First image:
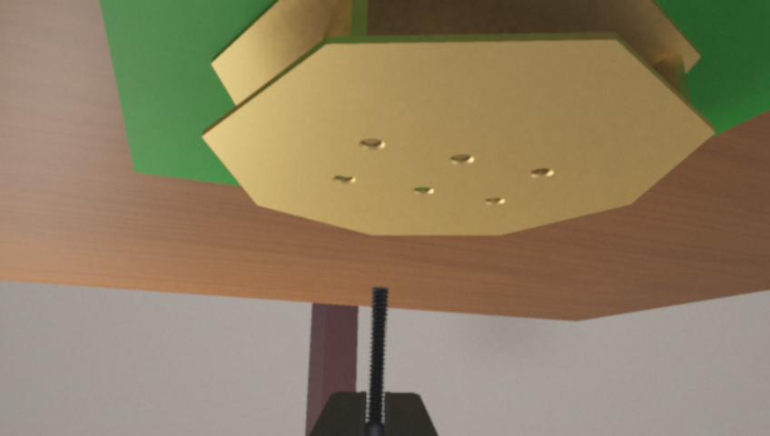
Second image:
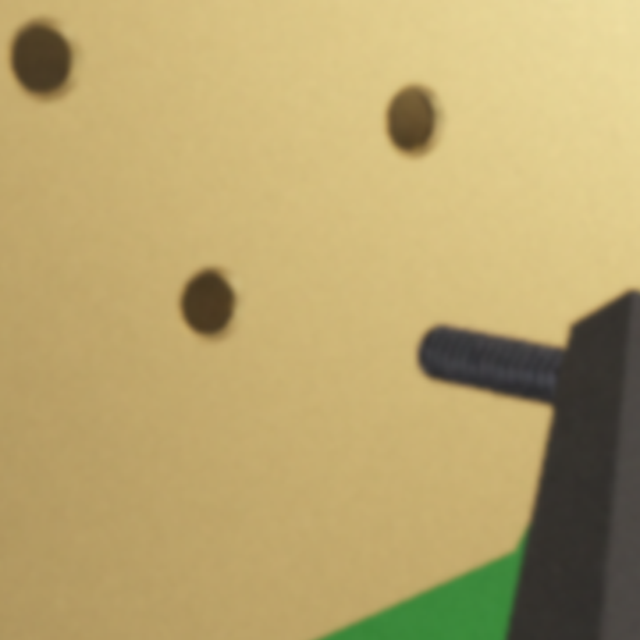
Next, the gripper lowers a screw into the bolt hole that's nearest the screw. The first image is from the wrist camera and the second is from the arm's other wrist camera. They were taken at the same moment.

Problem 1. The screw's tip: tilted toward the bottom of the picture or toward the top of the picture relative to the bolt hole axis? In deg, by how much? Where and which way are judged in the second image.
Down, 2°
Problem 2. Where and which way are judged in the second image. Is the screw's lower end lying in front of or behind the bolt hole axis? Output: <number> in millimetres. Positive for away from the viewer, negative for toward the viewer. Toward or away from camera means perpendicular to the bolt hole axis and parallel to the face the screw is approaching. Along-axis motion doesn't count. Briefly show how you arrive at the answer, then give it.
The second image: tip at (437, 352), bolt hole at (211, 304)
The first image: tip at (380, 288), bolt hole at (371, 144)
Let g be the gap along the axis, d the offset away from the second image's camera, and s the offset downward in the second image
s ≈ -0.9 mm
In the second image it looks 15.3 mm out along the axis: 0.5 g + 0.87 d = 15.3
In the first image it looks 31.4 mm out along the axis: 0.9 g + 0.14 d - 0.41 s = 31.4
Solving: g = 34.9 mm, d = -2.4 mm
Answer: -2.4
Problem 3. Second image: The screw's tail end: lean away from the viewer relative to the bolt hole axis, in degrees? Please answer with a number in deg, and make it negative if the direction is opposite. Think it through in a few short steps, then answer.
If it were straight, the screw would be seen about 36° from end-on
It's seen about 38° from end-on
Its tail end leans 38 - 36 = 2° away from the viewer, so its tip points toward the viewer
Answer: 2
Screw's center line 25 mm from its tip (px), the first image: (375, 407)
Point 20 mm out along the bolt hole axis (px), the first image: (369, 223)
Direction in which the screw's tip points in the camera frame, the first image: [0.04, -0.96, 0.27]
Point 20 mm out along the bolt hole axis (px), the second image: (344, 340)
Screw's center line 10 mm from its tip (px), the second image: (533, 372)
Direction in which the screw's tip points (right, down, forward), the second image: [-0.58, -0.18, 0.79]
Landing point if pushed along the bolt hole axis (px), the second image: (189, 287)
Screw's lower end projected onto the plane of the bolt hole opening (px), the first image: (382, 144)
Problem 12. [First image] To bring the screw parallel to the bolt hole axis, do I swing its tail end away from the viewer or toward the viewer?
Toward
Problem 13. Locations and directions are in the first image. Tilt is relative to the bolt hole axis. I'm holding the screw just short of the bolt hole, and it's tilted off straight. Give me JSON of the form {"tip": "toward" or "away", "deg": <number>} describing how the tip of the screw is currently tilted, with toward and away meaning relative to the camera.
{"tip": "toward", "deg": 2}
